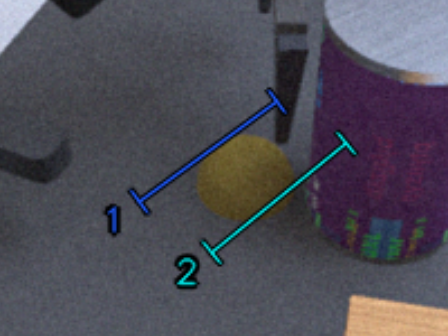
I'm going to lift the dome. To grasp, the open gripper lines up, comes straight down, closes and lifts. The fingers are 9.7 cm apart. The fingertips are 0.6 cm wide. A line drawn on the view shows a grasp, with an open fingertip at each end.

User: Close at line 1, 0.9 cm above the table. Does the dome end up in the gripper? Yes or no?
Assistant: No
